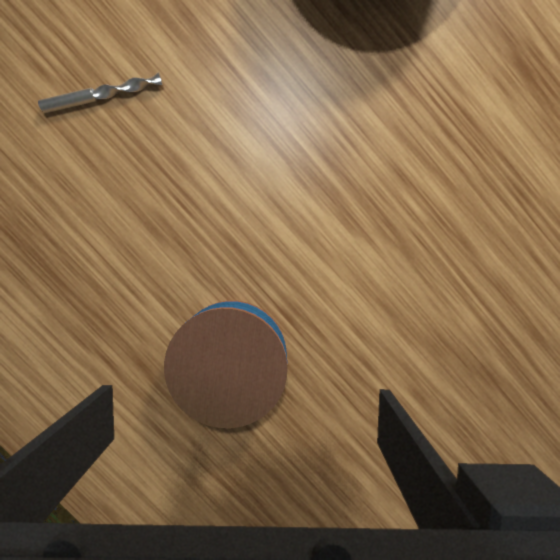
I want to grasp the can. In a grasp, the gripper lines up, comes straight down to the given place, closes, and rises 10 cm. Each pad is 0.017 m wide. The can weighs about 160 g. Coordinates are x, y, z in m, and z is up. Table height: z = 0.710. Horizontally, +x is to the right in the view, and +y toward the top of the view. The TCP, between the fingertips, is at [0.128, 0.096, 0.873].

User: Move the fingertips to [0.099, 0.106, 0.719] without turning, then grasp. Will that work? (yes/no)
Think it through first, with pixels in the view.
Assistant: Open fingertips: [175, 299] and [281, 301]
Their height above the table: 0.009 m
Way in: clear.
The fingers overlap it by 0.026 m from their tips.
They only catch its edge, so the first finger pushes it aside.
Answer: no

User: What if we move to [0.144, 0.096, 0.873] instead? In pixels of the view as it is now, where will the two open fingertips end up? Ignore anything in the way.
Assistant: [166, 412] and [431, 416]

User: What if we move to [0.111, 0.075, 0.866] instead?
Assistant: [77, 462] and [320, 466]

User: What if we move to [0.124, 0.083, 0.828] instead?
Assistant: [158, 390] and [340, 392]
